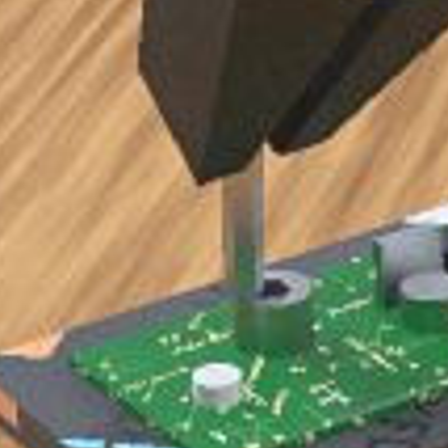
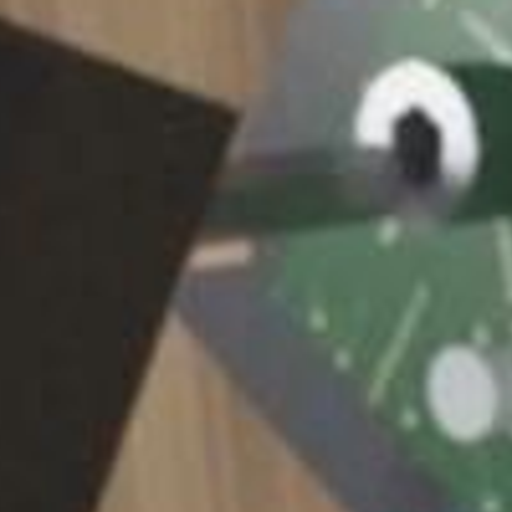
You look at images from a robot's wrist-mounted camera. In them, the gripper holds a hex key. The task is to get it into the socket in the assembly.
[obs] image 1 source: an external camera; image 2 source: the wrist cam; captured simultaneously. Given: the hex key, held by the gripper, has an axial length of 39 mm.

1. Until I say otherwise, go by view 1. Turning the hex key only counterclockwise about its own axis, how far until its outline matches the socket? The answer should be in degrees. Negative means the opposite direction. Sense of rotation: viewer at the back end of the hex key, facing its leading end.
0
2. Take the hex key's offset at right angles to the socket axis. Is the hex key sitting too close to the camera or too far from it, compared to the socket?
Too close
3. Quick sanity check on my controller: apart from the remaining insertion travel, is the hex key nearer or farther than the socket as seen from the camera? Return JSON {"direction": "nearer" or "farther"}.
{"direction": "nearer"}
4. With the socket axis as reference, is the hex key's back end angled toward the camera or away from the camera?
toward
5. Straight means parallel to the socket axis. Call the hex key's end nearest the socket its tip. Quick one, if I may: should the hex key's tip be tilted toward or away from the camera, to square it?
Toward
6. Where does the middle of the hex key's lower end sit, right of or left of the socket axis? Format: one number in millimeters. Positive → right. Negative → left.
-3.4
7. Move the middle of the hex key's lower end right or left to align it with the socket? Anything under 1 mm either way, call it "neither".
right
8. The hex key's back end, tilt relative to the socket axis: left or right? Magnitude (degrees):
right, 2°
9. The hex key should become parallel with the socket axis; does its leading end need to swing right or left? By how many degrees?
right, 2°
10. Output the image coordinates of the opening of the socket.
[271, 288]
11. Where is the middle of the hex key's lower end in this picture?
[243, 290]
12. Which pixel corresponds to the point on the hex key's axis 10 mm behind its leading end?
[243, 216]
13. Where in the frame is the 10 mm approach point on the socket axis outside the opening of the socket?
[267, 213]
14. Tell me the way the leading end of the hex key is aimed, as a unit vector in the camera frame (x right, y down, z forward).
[0.02, 0.86, 0.51]
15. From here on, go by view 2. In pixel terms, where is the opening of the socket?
[415, 147]
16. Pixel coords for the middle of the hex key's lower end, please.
[380, 179]
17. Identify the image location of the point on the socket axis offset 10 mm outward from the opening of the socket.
[288, 157]
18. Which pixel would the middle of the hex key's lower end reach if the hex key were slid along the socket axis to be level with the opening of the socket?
[384, 179]
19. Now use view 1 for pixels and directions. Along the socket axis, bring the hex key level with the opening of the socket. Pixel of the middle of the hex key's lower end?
[244, 292]
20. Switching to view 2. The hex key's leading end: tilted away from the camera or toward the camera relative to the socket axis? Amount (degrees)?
away, 3°
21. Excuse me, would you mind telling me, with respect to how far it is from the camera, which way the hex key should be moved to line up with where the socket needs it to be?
Nearer the camera
